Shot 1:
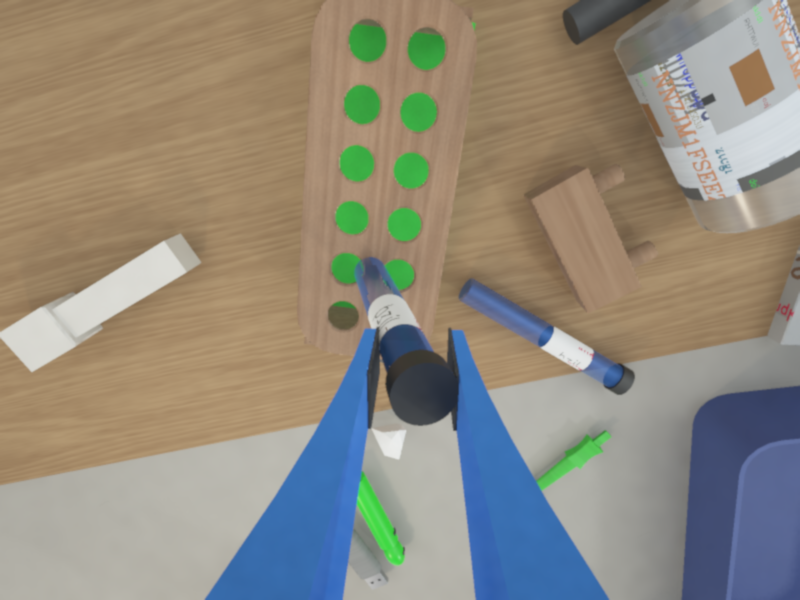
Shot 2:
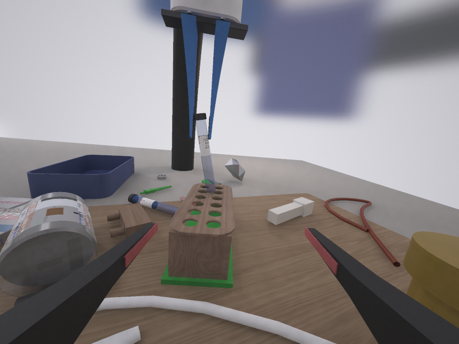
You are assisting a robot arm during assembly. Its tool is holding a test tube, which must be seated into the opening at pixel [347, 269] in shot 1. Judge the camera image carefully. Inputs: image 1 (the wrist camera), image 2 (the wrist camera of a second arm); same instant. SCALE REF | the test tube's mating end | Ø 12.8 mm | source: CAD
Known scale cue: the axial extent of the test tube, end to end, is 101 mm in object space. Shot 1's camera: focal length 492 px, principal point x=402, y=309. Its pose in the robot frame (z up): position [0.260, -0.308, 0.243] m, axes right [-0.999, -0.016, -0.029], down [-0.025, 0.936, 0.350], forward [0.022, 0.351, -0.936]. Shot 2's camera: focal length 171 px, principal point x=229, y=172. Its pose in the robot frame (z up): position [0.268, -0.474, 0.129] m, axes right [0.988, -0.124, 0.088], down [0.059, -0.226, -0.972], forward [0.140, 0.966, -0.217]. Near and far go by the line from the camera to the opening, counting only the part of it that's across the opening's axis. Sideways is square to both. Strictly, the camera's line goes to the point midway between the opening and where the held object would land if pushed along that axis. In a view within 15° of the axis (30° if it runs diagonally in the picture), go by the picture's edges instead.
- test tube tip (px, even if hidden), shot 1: x=369, y=271
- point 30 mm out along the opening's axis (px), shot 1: x=335, y=292
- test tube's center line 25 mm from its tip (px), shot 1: x=378, y=290
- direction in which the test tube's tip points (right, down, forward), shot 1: [-0.18, -0.34, 0.92]
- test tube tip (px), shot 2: x=211, y=191
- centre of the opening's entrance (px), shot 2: x=218, y=192
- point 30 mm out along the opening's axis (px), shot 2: x=219, y=171
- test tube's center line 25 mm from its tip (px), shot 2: x=208, y=173
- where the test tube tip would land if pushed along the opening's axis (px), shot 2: x=211, y=192
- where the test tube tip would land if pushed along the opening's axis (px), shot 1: x=370, y=270
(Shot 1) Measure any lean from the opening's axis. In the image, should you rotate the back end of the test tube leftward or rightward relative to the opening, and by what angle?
Leftward, 11°
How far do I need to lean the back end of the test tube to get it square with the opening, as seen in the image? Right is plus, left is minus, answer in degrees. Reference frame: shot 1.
-11°
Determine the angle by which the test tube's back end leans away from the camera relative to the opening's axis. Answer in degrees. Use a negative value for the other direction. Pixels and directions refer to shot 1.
-5
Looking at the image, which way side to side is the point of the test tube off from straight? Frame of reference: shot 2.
Right
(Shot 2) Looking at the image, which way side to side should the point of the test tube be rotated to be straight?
Left
